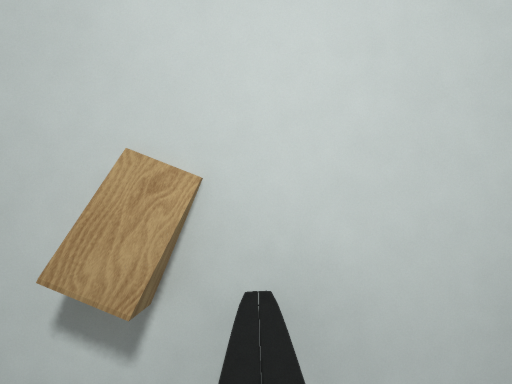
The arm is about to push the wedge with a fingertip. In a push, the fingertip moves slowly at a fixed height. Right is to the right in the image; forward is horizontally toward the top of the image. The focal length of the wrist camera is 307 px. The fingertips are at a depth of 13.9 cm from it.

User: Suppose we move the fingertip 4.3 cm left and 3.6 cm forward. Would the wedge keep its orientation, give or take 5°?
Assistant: No.
